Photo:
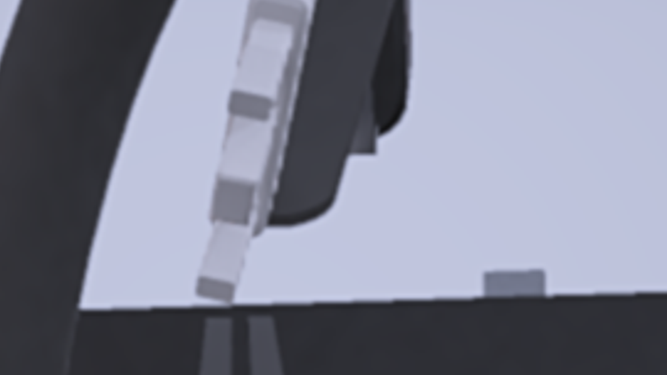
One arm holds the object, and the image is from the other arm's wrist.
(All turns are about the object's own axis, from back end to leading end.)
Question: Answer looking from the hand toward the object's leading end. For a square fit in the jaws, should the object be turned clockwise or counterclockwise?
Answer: Clockwise
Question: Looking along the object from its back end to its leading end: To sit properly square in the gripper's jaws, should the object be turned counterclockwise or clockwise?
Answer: Clockwise
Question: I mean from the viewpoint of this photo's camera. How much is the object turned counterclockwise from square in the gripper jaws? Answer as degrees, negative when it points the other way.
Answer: -16
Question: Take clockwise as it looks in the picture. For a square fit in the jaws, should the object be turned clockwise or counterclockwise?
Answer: Counterclockwise
